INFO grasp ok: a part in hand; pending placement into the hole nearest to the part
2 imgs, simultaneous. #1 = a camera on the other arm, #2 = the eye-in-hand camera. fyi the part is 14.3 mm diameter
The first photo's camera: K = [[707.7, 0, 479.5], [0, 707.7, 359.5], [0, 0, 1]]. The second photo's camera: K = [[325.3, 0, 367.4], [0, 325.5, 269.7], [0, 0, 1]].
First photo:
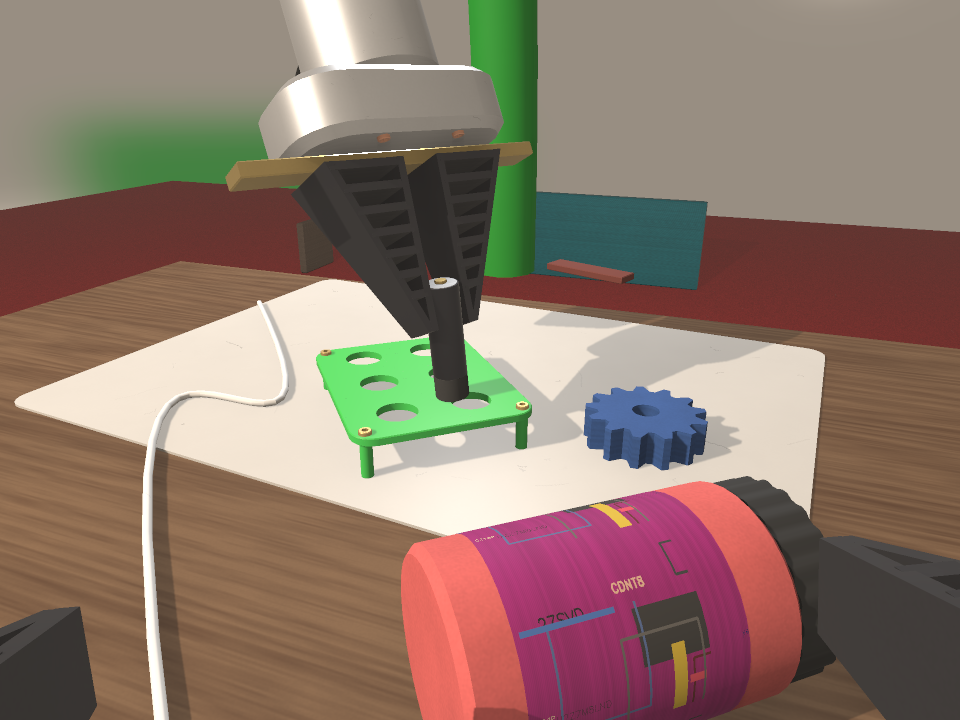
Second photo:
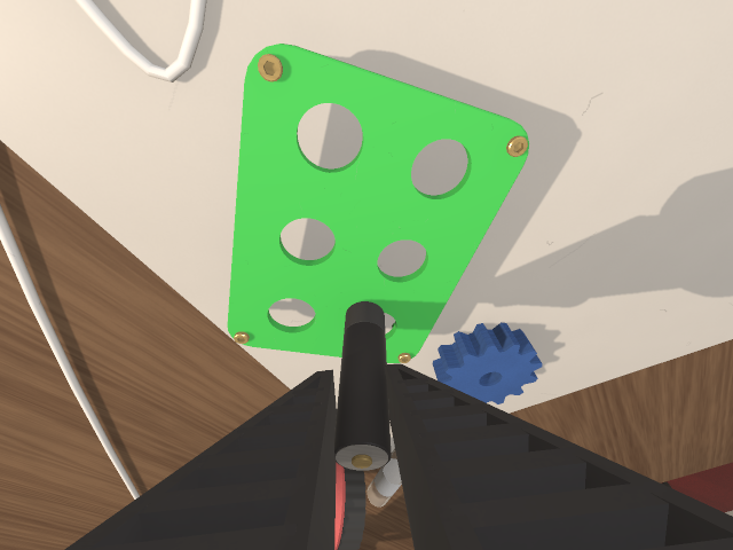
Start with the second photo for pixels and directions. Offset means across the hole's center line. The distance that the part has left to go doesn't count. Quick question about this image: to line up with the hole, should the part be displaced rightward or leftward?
It should be displaced rightward.

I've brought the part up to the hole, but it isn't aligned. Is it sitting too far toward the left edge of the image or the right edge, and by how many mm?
The left edge, 3 mm

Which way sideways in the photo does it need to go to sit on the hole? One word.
right

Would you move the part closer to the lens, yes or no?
No

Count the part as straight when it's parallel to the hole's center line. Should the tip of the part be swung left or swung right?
It should be swung left.

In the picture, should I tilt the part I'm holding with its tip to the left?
Yes

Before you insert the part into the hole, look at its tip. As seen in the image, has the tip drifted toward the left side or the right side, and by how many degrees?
The right side, 6 degrees
